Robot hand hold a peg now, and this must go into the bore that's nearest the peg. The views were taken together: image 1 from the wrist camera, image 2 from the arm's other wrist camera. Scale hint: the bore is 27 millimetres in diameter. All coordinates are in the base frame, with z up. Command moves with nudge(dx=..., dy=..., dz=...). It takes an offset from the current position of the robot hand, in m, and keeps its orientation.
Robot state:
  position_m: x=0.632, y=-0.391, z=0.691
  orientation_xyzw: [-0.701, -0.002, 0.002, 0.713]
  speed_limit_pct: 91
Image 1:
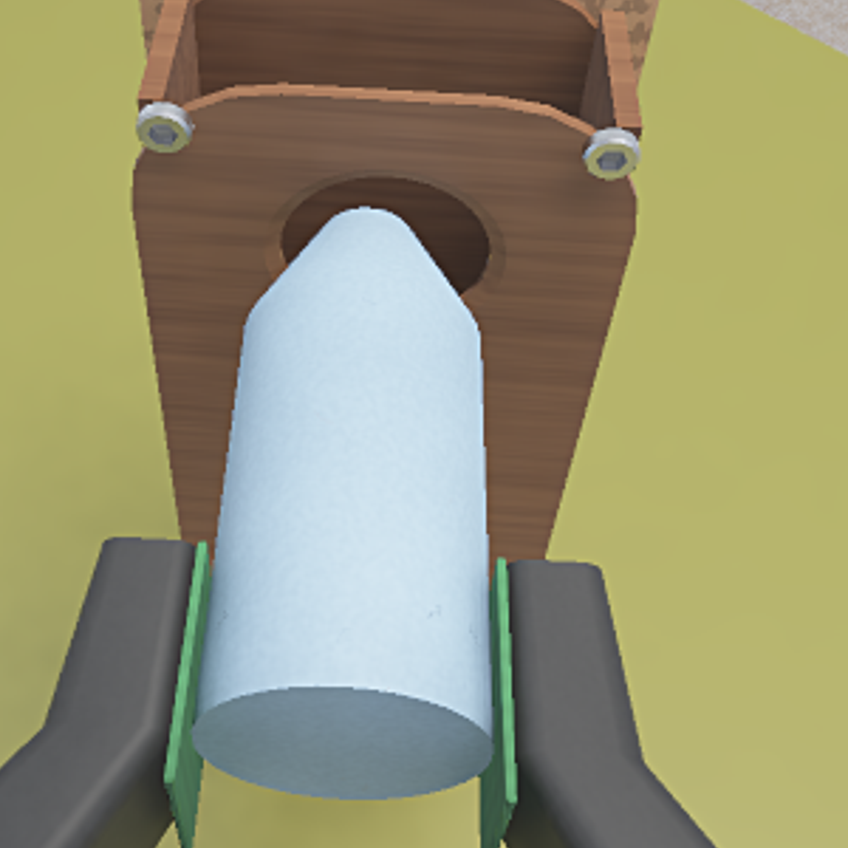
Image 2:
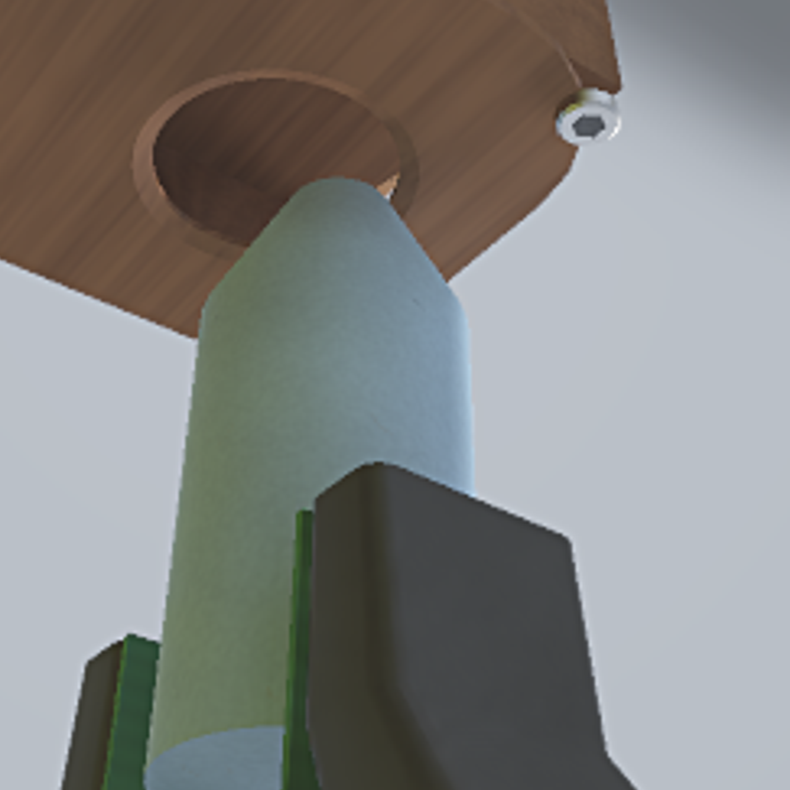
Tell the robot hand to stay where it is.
nudge(dx=0.000, dy=0.000, dz=0.000)
